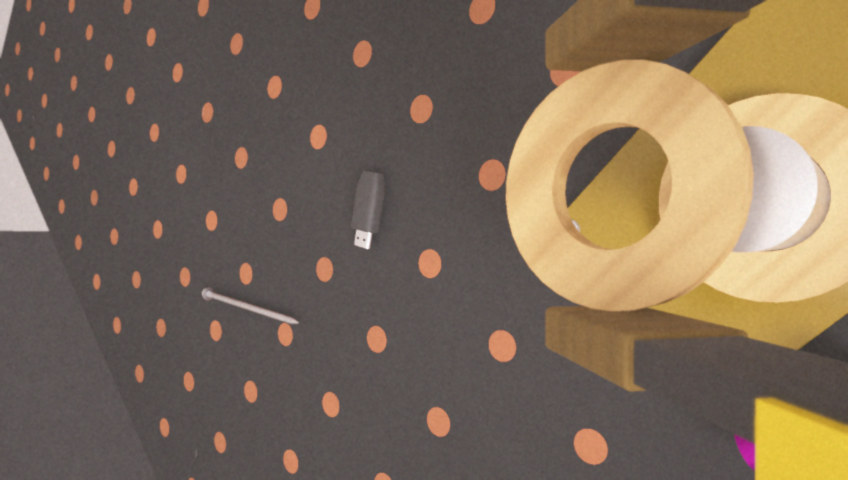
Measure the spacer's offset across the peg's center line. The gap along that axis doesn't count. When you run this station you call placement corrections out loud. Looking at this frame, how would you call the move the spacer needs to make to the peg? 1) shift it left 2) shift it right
2
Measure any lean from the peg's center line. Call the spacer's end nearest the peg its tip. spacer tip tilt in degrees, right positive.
6
